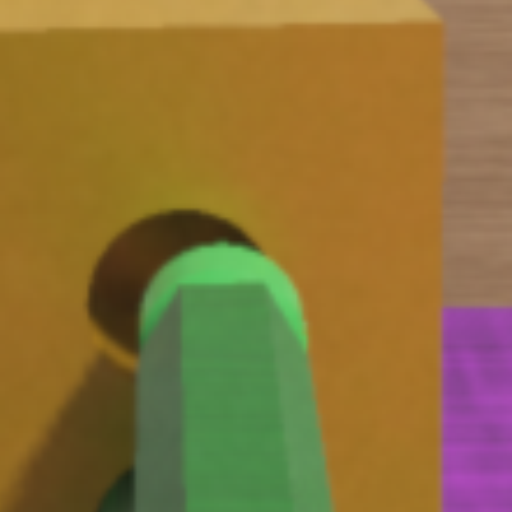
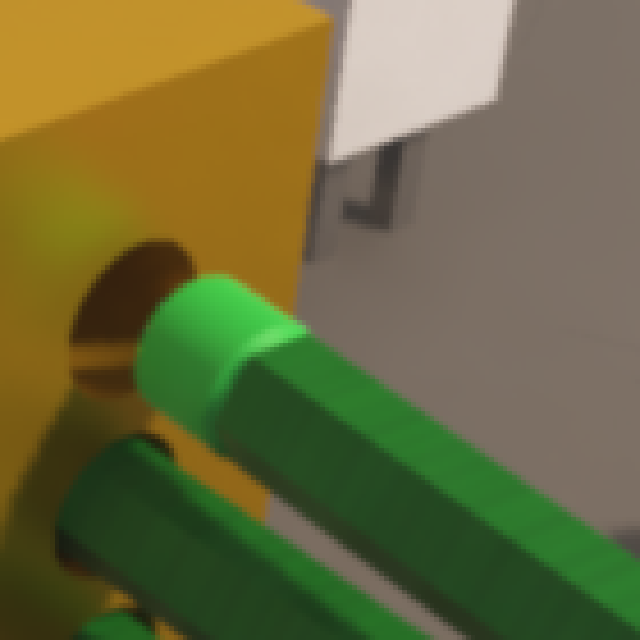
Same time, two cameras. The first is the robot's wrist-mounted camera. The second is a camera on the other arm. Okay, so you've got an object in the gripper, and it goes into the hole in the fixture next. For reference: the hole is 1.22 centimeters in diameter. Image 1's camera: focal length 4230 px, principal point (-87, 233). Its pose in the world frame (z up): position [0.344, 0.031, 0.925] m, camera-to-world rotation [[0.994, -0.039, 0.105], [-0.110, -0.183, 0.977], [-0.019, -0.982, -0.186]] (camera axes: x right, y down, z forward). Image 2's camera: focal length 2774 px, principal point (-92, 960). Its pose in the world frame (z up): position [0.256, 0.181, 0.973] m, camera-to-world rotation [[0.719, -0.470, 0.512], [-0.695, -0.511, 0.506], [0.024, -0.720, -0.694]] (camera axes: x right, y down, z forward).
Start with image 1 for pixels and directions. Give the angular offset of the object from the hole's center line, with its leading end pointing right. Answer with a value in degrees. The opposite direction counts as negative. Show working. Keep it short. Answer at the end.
Leading end at (221, 322)
30 mm back along its center line: (228, 430)
If it were straight, that would be at (264, 432)
The difference has a component of 35.9 px left
At about 17.71 px/mm, that's 35.9 / 17.71 = 2.0 mm
Its tail end leans asin(2.0 / 30) = 4° that way, so its leading end points right
So: 4
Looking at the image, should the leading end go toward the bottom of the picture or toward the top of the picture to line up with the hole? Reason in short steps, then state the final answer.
Leading end at (221, 322), hole at (182, 303)
Gap along the axis ≈ 3.0 mm
Pushed straight in, it lands at (217, 312)
Its miss has a component of 9.3 px toward the bottom of the picture
Scale that way ≈ 15.28 px/mm
Offset = 9.3 / 15.28 = 0.6 mm
So: Up
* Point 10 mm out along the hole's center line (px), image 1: (194, 336)
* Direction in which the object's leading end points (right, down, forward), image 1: [0.06, -0.18, 0.98]
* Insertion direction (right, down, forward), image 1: [-0.01, -0.19, 0.98]
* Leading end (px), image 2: (184, 337)
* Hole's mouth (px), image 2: (133, 320)
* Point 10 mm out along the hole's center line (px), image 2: (229, 383)
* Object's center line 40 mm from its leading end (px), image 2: (584, 624)
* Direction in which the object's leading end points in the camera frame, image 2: [-0.56, -0.58, 0.59]
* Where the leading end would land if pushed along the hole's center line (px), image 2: (155, 319)
